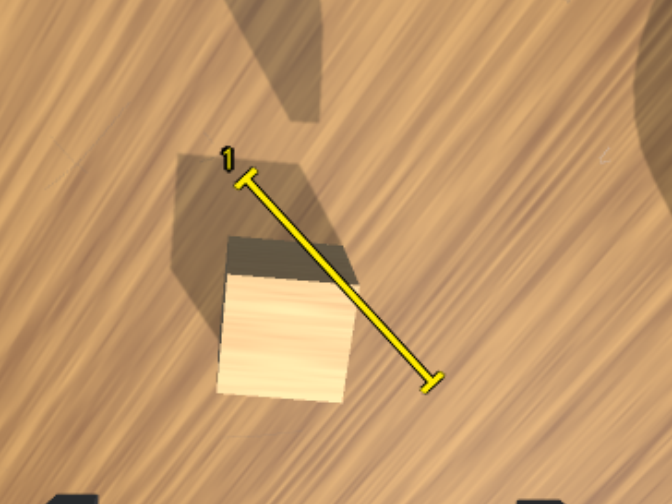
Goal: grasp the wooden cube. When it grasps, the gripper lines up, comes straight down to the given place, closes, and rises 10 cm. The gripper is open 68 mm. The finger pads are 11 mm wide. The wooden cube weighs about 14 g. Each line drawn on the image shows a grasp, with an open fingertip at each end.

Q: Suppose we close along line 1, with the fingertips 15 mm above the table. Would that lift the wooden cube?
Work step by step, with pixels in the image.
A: Open fingertips: (245, 178) and (432, 382)
Way in: clear.
The fingers overlap it by 13 mm from their tips.
They meet a corner or a slope.
That's too steep for friction to hold.
Answer: No
